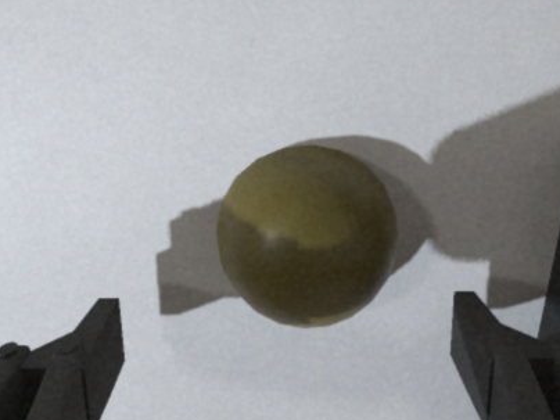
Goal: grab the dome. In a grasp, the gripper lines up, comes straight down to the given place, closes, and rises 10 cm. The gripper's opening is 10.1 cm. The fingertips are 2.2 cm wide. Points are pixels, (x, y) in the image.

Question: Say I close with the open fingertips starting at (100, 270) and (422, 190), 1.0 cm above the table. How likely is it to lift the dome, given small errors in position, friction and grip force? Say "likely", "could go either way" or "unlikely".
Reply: likely
